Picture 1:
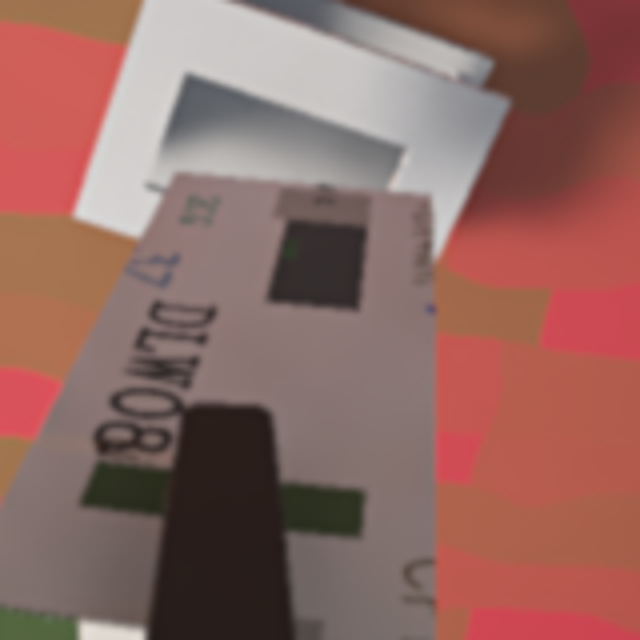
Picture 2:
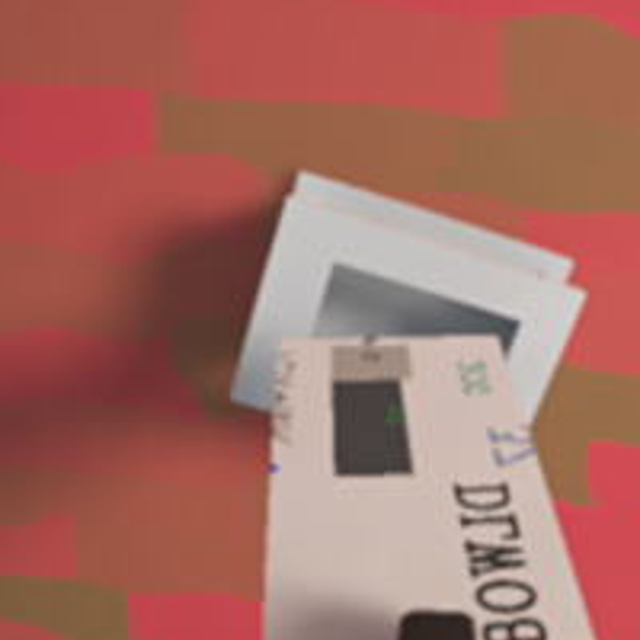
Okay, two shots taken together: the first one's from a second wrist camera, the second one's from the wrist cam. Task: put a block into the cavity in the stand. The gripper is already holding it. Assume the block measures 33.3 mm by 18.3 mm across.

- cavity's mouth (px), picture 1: (276, 168)
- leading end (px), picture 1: (299, 247)
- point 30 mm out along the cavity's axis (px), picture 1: (272, 268)
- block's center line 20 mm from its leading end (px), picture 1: (283, 314)
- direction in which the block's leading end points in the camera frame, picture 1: [0.12, -0.36, 0.93]
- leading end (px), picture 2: (388, 388)
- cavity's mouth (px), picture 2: (411, 340)
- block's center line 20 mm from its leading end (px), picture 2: (396, 462)
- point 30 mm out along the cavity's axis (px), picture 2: (408, 419)
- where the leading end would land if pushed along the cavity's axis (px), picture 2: (392, 334)
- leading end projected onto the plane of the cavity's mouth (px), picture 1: (298, 176)
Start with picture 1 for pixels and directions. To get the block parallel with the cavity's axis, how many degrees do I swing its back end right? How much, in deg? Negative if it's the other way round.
5
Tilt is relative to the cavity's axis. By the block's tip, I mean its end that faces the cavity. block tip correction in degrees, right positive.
-5
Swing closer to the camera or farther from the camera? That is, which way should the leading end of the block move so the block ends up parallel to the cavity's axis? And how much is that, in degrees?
5° closer
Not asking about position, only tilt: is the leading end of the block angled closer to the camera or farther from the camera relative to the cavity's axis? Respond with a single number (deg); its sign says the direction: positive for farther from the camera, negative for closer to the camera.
5
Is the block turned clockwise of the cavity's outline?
No.
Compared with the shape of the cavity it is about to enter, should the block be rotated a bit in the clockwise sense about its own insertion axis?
Yes
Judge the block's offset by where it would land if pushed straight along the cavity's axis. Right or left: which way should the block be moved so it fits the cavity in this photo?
left
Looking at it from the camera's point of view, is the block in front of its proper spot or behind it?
behind
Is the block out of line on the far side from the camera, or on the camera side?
On the far side from the camera, 1 mm.
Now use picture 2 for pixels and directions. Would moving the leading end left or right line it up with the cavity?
right
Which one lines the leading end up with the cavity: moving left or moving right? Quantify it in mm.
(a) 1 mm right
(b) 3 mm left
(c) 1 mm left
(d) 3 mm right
d
